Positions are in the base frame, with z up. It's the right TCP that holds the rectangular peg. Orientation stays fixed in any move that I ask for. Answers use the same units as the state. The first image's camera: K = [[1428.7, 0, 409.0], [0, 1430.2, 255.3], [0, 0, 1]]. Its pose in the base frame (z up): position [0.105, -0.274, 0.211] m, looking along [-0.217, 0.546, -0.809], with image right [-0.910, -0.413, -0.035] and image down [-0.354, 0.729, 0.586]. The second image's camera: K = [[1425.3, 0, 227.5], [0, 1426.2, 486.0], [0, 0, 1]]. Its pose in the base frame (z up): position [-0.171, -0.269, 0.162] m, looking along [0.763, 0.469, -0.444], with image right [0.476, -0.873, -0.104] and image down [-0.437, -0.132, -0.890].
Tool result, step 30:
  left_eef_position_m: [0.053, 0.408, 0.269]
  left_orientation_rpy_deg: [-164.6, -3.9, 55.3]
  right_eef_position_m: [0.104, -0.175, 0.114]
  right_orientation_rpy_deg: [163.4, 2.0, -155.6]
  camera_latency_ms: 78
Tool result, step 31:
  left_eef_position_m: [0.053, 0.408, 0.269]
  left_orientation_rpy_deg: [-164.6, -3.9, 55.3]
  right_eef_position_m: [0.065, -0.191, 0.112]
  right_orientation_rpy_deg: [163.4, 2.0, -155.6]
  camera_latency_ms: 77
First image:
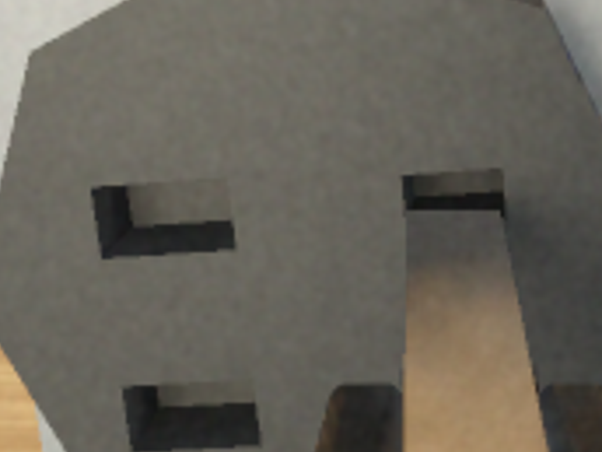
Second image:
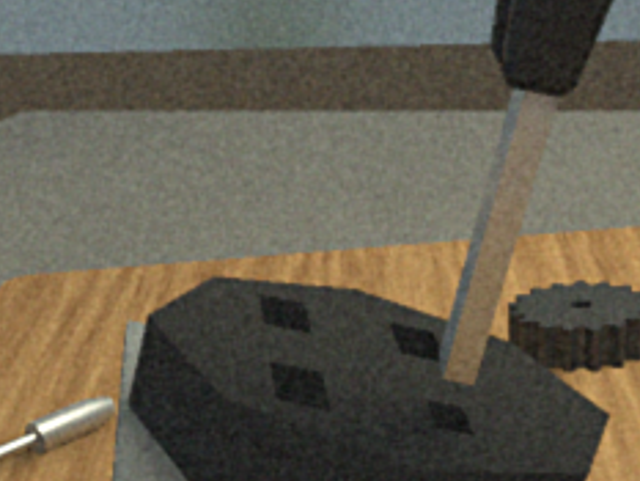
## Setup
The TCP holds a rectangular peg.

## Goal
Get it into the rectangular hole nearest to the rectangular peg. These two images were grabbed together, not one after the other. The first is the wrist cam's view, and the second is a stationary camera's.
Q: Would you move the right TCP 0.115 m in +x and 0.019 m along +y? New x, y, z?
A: [0.180, -0.172, 0.112]
